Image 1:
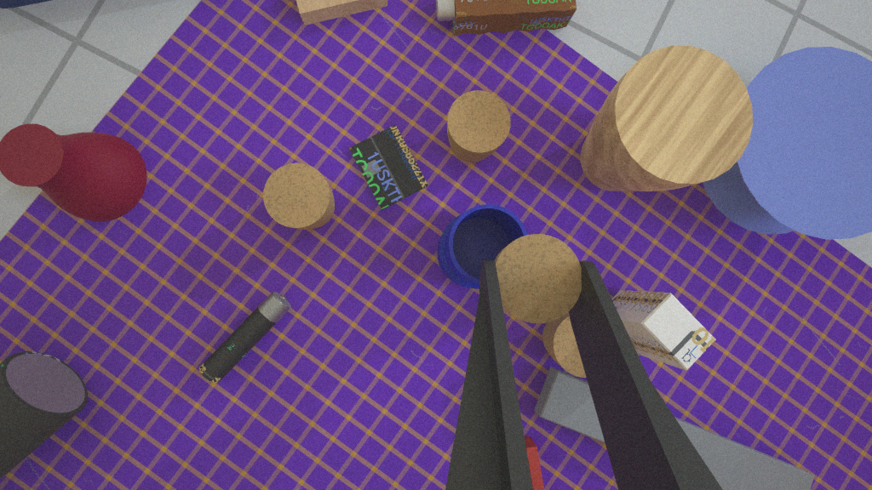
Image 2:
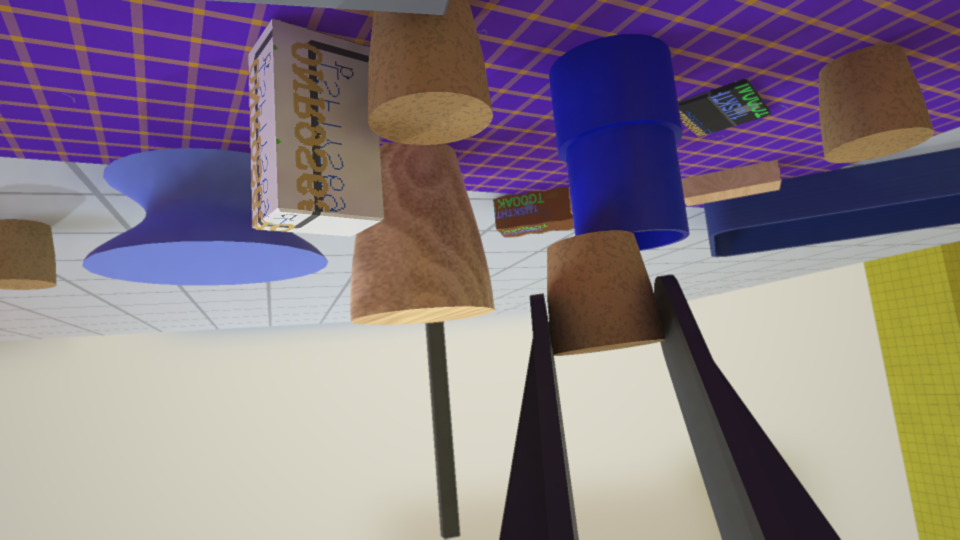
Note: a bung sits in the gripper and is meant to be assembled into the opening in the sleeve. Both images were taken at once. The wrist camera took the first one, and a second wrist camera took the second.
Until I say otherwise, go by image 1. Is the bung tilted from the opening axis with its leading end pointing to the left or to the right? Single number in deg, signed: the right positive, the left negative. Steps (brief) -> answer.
Leading end at [521, 276]
20 mm back along its center line: [534, 278]
If it were straight, that would be at [536, 276]
The difference has a component of 2.8 px to the left
At about 3.26 px/mm, that's 2.8 / 3.26 = 0.9 mm
Its rear end leans asin(0.9 / 20) = 3° that way, so its leading end points to the right
So: 3
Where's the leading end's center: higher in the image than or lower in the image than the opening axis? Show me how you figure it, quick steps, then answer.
Leading end at [521, 276], opening at [489, 244]
Gap along the axis ≈ 1.1 mm
Pushed straight in, it lands at [520, 276]
Its miss has a component of 32.4 px toward the bottom of the picture
Scale that way ≈ 2.85 px/mm
Offset = 32.4 / 2.85 = 11.4 mm
So: Lower
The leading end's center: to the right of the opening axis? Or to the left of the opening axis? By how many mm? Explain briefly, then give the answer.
Leading end at [521, 276], opening at [489, 244]
Gap along the axis ≈ 1.1 mm
Pushed straight in, it lands at [520, 276]
Its miss has a component of 31.7 px to the right
Scale that way ≈ 2.83 px/mm
Offset = 31.7 / 2.83 = 11.2 mm
So: 11.2 mm right
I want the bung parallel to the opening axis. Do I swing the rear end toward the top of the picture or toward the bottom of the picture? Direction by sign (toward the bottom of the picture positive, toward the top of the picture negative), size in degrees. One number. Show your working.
Leading end at [521, 276]
20 mm back along its center line: [534, 278]
If it were straight, that would be at [536, 276]
The difference has a component of 1.8 px toward the bottom of the picture
At about 3.3 px/mm, that's 1.8 / 3.3 = 0.5 mm
Its rear end leans asin(0.5 / 20) = 1° that way, so its leading end points toward the top of the picture
So: -1
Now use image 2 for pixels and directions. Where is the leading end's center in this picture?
[590, 243]
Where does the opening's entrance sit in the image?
[632, 242]
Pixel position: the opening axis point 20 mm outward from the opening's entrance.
[642, 320]
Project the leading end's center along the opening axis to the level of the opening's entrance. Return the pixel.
[589, 238]
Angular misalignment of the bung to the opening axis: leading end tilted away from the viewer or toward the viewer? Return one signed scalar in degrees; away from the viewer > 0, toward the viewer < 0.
1
